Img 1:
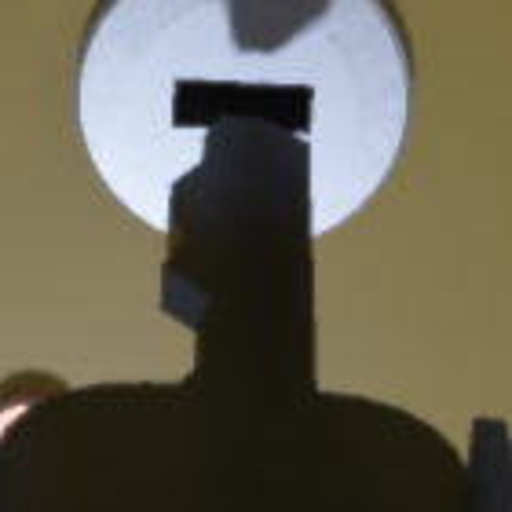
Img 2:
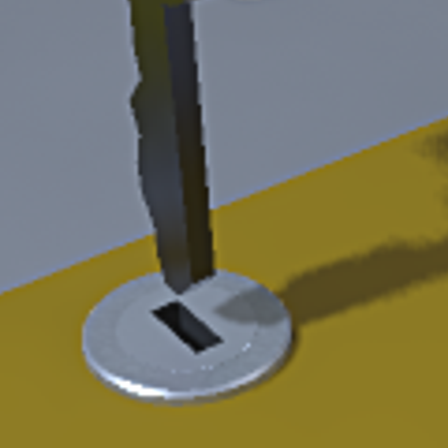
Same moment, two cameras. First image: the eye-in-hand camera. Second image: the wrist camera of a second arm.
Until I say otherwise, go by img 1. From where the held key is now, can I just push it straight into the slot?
Yes. It's lined up and straight, so guide it straight in.

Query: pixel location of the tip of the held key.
[240, 137]

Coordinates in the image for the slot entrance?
[242, 106]

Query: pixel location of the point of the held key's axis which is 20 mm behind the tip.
[235, 301]

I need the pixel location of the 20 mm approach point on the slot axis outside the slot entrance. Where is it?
[237, 259]

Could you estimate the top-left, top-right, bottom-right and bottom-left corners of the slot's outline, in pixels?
[173, 77], [314, 85], [310, 134], [171, 126]

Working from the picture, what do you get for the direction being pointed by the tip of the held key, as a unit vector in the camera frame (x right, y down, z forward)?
[0.02, -0.54, 0.84]

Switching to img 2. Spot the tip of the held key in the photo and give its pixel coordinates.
[183, 285]

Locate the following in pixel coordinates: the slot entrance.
[186, 326]

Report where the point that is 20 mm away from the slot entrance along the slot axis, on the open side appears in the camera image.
[167, 151]

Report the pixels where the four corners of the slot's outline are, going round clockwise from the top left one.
[149, 311], [177, 299], [224, 341], [196, 354]

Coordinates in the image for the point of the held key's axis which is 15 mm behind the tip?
[169, 151]

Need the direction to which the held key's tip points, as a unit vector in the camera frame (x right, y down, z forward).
[-0.02, 0.72, 0.69]

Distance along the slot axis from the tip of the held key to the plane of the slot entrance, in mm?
5.0 mm

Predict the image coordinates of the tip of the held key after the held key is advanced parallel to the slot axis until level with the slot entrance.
[188, 325]

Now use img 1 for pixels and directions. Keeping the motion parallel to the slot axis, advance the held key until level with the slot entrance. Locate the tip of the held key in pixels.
[241, 103]
